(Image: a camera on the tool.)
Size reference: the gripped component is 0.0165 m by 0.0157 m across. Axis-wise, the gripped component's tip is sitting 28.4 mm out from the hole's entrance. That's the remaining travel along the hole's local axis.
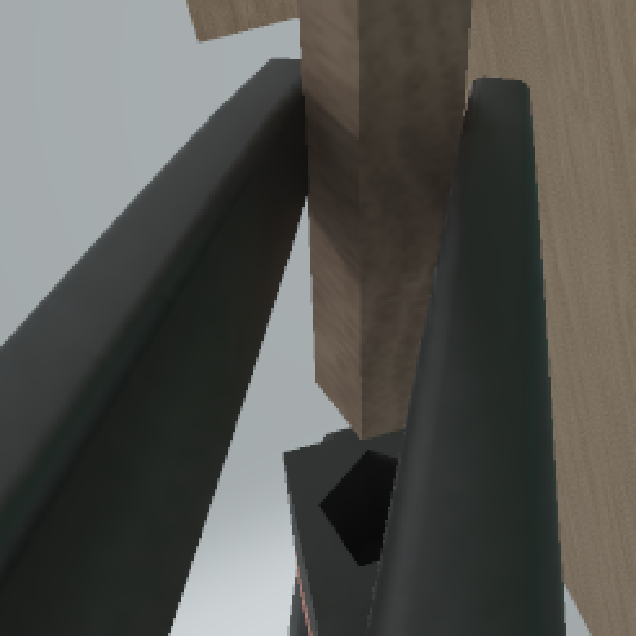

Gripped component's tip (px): (386, 382)
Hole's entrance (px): (383, 505)
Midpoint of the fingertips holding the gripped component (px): (398, 104)
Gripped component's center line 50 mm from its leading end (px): (391, 22)
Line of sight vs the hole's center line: 32 degrees
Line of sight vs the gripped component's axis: 40 degrees
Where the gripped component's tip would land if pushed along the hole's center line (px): (390, 517)
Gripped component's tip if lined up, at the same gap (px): (379, 370)
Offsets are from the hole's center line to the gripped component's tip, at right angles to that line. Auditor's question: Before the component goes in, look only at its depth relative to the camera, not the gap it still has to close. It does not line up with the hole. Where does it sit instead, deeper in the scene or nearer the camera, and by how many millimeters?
Nearer the camera, 1.9 mm
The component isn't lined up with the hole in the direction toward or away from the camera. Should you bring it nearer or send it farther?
Farther
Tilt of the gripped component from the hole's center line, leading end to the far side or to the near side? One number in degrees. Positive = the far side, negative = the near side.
-1
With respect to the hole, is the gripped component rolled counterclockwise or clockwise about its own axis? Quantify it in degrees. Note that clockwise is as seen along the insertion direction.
Counterclockwise, 2 degrees
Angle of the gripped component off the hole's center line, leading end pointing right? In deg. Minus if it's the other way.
-1
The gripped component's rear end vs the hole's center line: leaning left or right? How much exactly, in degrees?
Right, 1 degree
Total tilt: 2 degrees
